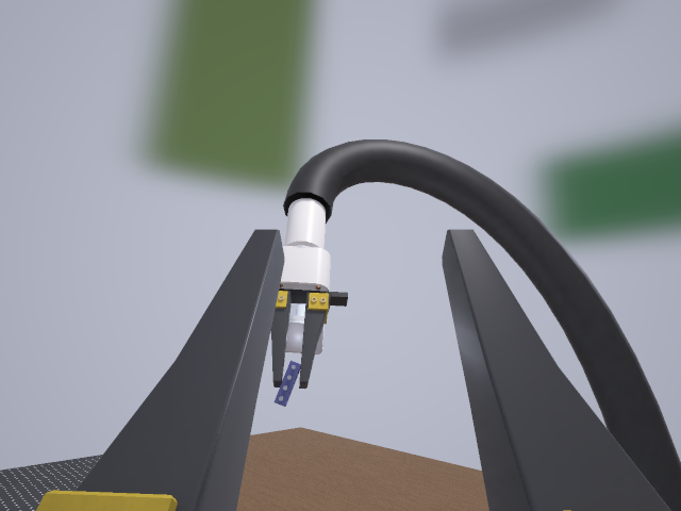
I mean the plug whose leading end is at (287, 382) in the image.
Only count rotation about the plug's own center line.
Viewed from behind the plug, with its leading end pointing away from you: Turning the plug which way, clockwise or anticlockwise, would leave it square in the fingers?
clockwise

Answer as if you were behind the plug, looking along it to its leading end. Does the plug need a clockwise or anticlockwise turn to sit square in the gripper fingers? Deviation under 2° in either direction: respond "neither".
clockwise
